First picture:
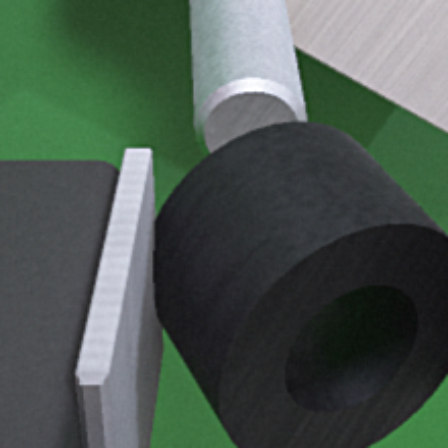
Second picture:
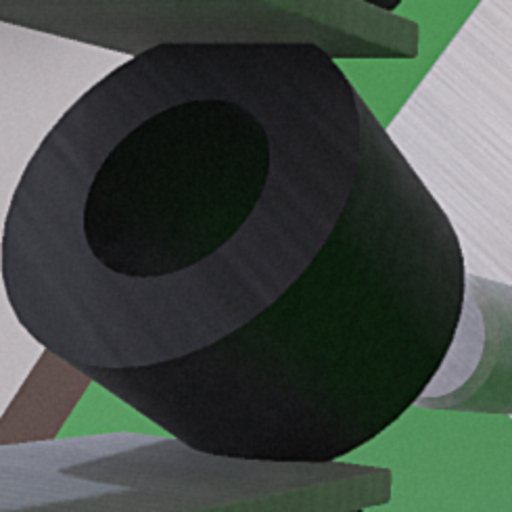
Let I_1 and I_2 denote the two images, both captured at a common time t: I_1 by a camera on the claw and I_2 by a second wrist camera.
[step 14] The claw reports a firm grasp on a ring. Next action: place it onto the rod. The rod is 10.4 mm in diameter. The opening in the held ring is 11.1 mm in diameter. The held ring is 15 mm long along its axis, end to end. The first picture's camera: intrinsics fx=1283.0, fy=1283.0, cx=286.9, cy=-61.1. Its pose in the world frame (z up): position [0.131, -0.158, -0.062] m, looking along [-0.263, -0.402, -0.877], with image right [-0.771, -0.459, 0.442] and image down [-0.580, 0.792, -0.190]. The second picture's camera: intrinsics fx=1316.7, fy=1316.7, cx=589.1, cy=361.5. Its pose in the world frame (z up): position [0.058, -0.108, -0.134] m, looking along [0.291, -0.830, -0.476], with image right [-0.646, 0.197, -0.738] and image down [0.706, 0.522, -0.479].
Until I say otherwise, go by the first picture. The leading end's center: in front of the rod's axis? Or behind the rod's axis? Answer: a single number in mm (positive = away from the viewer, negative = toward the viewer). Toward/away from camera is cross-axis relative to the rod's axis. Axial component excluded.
0
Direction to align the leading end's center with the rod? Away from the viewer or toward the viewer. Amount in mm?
0 mm
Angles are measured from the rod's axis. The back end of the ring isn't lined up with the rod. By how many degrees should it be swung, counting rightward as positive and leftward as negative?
-22°
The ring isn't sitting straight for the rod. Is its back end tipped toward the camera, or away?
Away
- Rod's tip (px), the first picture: (251, 131)
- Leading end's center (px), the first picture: (263, 234)
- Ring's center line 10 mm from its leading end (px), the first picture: (322, 310)
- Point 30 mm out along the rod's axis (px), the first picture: (278, 369)
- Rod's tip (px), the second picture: (430, 336)
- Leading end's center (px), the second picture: (307, 315)
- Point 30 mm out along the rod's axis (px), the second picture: (147, 286)
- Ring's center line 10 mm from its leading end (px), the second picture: (221, 230)
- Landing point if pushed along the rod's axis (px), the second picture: (427, 336)
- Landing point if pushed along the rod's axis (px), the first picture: (251, 129)
